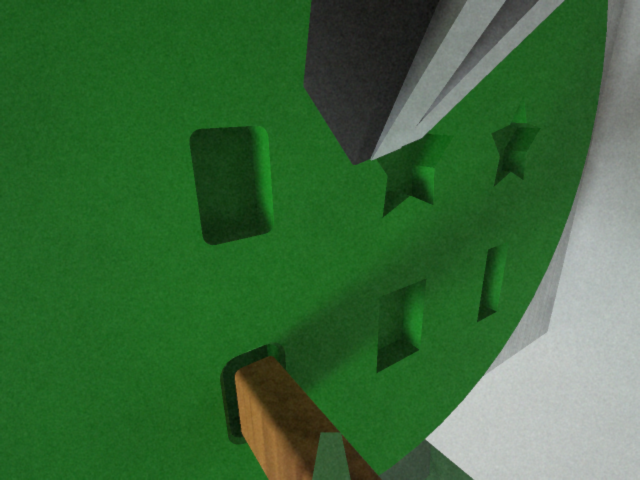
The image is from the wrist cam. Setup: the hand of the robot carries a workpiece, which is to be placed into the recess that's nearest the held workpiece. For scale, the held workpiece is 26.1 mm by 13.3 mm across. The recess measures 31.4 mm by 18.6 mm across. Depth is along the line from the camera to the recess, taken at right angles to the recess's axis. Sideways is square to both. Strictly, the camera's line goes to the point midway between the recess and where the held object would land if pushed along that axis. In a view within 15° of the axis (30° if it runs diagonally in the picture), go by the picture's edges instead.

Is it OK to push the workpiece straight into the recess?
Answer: Yes. It's lined up and straight, so slide it straight in.
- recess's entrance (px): (257, 394)
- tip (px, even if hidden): (257, 394)
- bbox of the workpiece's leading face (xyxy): [236, 355, 276, 432]
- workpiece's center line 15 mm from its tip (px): (280, 426)
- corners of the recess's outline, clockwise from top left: (222, 365), (280, 341), (285, 418), (234, 446)
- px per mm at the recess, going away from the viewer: 2.2
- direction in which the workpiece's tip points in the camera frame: [-0.56, -0.28, 0.78]
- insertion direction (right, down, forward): [-0.56, -0.28, 0.78]
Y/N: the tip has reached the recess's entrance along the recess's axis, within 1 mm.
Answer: yes
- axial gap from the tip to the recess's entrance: 0.1 mm
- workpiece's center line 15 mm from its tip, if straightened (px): (280, 426)
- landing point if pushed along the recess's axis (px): (257, 394)
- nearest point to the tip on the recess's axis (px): (257, 394)
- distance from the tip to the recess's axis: 0.0 mm
